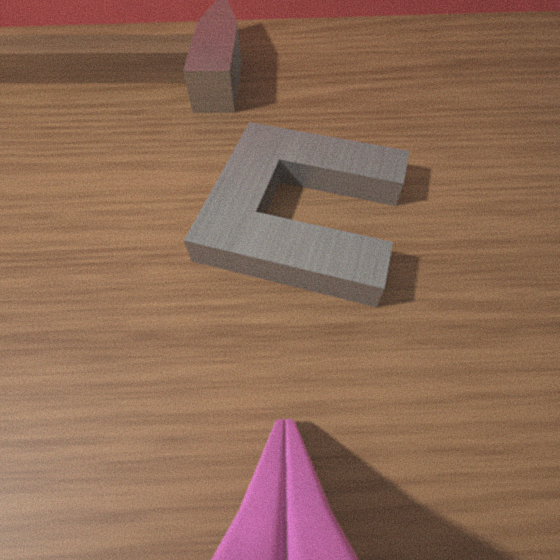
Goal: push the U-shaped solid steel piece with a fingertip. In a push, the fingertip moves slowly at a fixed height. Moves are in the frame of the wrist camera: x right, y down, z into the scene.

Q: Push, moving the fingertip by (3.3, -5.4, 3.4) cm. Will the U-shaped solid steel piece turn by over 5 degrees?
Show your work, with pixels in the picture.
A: The push goes from (285, 423) to (366, 257).
In the picture, it goes mostly up.
The center of mass is at (294, 201).
The push's line passes right of the center of mass.
Pushing up, right of the center of mass, turns it counterclockwise.
Answer: Yes.

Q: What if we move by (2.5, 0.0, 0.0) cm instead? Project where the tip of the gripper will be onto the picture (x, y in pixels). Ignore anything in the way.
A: (364, 423)

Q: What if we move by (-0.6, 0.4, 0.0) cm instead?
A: (264, 437)

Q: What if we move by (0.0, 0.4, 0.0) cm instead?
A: (285, 437)
